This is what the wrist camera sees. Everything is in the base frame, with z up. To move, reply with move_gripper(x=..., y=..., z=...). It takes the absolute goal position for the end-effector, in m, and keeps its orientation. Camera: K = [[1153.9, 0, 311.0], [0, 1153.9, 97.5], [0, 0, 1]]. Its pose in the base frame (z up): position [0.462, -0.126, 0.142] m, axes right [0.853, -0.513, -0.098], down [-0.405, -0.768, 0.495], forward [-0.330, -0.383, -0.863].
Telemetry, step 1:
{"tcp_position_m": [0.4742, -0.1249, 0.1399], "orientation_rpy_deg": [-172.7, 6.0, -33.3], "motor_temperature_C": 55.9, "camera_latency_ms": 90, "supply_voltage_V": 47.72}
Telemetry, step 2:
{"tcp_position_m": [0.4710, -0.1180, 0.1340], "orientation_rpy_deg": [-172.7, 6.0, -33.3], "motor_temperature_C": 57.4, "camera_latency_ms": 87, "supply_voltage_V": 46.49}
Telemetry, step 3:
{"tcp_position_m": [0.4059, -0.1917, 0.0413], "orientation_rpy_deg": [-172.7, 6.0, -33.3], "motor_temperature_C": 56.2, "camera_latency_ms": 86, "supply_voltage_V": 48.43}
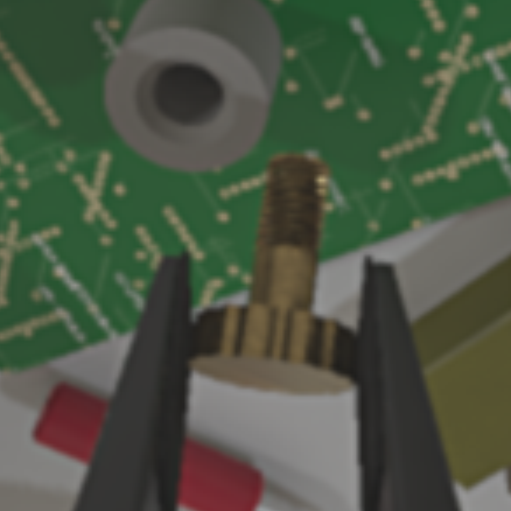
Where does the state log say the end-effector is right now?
[0.4059, -0.1917, 0.0413]
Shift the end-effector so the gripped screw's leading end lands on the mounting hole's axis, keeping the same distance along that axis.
move_gripper(x=0.3949, y=-0.1805, z=0.0413)
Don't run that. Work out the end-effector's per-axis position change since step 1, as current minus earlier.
[-0.0683, -0.0668, -0.0986]
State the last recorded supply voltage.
48.43 V
